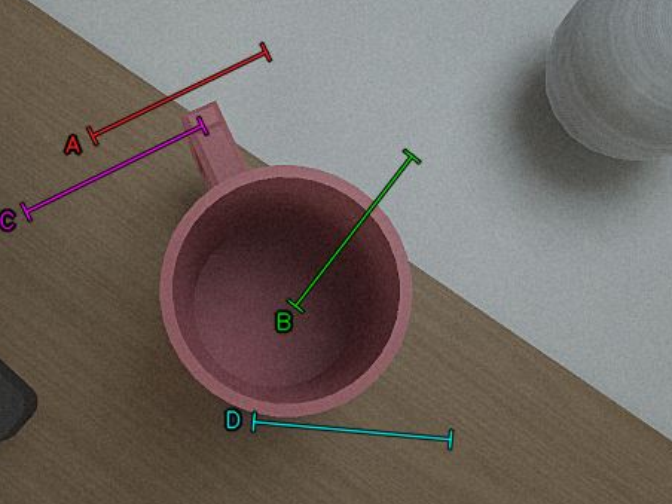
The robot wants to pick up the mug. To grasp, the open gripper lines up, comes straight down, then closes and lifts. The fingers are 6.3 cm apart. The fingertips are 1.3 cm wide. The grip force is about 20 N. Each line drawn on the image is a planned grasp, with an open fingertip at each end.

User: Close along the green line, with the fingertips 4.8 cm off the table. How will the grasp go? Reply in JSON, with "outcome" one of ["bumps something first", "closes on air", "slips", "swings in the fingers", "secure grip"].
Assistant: {"outcome": "secure grip"}
